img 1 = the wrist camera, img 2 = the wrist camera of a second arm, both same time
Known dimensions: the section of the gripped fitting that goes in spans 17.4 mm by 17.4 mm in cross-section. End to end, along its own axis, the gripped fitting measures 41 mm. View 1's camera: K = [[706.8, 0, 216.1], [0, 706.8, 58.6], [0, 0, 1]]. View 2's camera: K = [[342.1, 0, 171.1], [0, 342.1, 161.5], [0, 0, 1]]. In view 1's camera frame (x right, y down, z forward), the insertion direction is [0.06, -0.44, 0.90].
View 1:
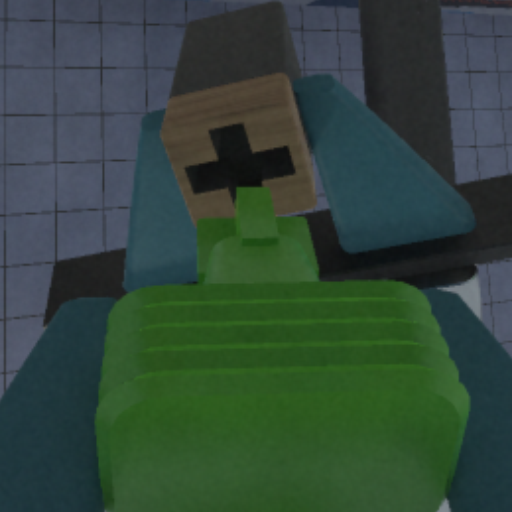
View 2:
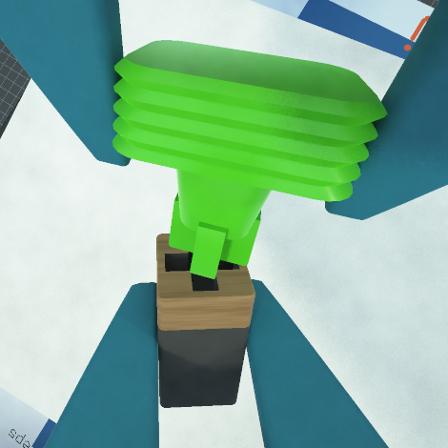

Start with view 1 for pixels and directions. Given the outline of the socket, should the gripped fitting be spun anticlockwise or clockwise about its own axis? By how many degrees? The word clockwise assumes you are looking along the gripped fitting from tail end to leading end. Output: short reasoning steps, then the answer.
Across its leading end, its midline runs from [199, 230] to [301, 228]
Matched to the socket, that would run from [201, 242] to [300, 216]
So it's rolled about 17° clockwise
So: 17° anticlockwise
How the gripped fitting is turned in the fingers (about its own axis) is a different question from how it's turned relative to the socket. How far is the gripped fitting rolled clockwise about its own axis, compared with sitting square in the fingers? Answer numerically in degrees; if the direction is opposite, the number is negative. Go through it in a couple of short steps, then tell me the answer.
Across its leading end, its midline runs from [199, 230] to [301, 228]
Square in the fingers, that would run from [199, 230] to [301, 228]
So it's rolled about 0°
So: 0
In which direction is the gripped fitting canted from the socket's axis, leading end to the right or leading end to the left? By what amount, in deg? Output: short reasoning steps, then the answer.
Leading end at [250, 229]
30 mm back along its center line: [271, 387]
If it were straight, that would be at [247, 389]
The difference has a component of 24.5 px to the right
At about 8.14 px/mm, that's 24.5 / 8.14 = 3.0 mm
Its tail end leans asin(3.0 / 30) = 6° that way, so its leading end points to the left
So: 6° left
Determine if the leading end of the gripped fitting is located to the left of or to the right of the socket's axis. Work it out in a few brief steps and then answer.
Leading end at [250, 229], socket at [239, 170]
Gap along the axis ≈ 9.2 mm
Pushed straight in, it lands at [251, 194]
Its miss has a component of 12.3 px to the right
Scale that way ≈ 5.84 px/mm
Offset = 12.3 / 5.84 = 2.1 mm
So: Right
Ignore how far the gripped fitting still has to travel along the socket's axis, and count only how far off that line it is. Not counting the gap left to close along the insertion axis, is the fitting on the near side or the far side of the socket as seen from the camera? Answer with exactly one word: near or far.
far
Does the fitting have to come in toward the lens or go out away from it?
in
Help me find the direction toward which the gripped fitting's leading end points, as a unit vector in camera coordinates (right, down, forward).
[-0.04, -0.43, 0.90]
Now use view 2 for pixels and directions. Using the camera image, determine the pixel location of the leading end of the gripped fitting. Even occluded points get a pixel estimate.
[208, 248]
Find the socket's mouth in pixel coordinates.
[201, 261]
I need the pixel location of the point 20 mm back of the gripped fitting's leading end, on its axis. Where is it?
[224, 172]
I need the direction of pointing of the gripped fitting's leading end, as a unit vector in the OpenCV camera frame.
[-0.10, 0.87, 0.49]
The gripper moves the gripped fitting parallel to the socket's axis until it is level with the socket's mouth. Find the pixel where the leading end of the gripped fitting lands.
[206, 277]
